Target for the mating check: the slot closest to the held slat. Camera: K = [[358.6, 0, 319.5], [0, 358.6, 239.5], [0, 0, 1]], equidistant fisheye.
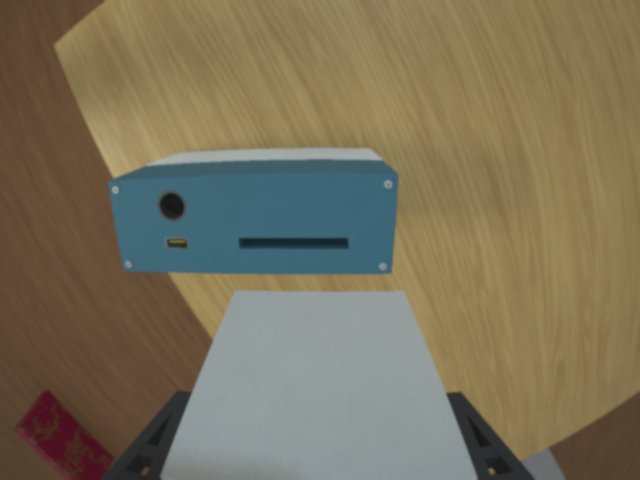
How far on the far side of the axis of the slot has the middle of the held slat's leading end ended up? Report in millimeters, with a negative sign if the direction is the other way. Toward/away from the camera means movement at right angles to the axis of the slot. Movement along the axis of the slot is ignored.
-9.0
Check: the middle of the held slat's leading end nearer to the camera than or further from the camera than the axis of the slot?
nearer
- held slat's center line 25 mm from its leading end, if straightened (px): [319, 340]
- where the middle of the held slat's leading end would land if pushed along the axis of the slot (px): [319, 230]
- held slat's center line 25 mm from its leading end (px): [319, 340]
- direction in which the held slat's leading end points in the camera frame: [0.00, -0.35, 0.94]
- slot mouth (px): [293, 243]
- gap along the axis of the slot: 72.2 mm
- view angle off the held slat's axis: 29.9 deg
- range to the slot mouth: 19.5 cm
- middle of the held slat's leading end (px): [319, 298]
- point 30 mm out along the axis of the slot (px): [289, 266]
